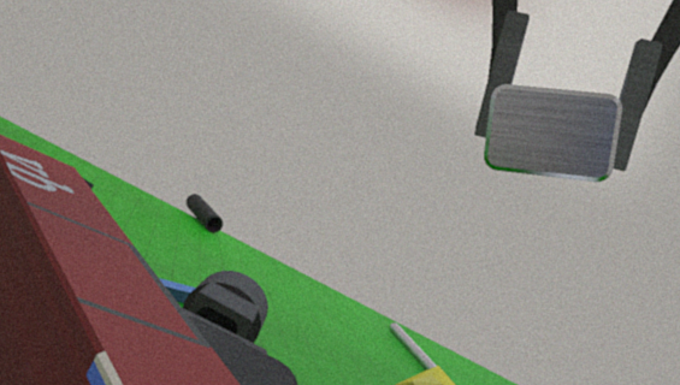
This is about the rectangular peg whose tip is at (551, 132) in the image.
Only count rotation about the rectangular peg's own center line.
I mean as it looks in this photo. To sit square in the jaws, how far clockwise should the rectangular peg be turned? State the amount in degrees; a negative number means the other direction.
7
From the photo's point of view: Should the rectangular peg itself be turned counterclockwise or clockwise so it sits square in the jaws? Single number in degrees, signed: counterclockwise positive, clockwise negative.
-7
